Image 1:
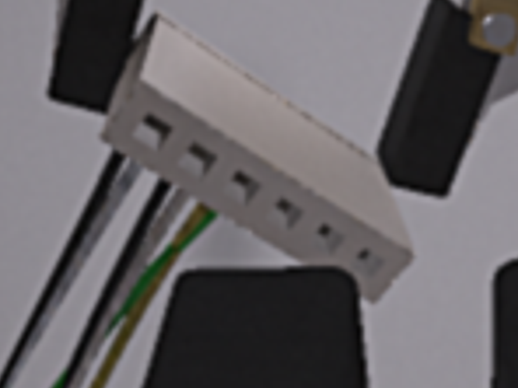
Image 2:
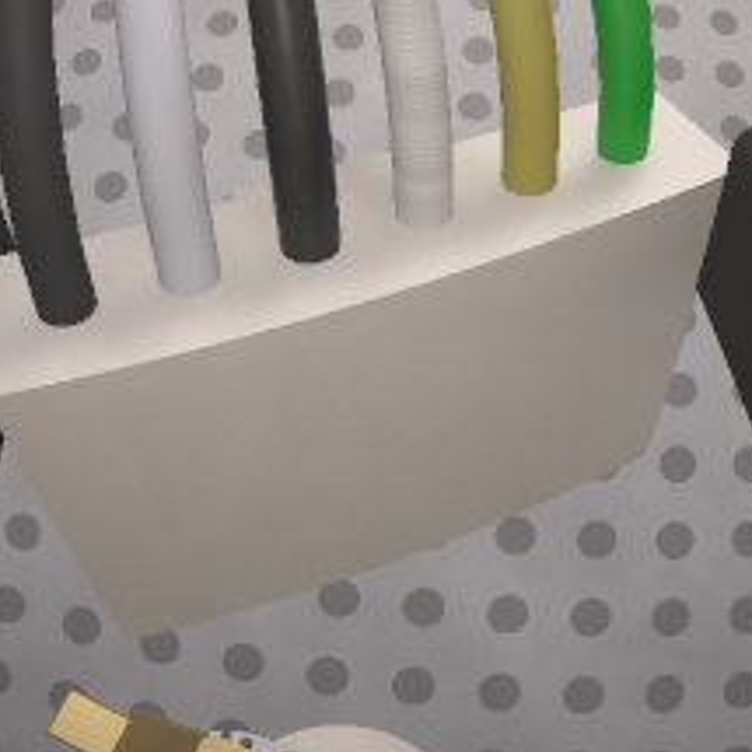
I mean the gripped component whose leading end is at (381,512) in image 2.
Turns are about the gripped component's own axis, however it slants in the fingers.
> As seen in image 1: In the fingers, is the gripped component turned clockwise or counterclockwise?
Clockwise
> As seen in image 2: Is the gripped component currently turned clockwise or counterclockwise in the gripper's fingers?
Counterclockwise
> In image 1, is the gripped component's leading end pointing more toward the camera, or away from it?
Toward
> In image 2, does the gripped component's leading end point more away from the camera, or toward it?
Away
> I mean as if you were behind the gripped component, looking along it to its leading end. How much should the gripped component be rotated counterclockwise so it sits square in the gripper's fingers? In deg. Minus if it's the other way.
-19.6
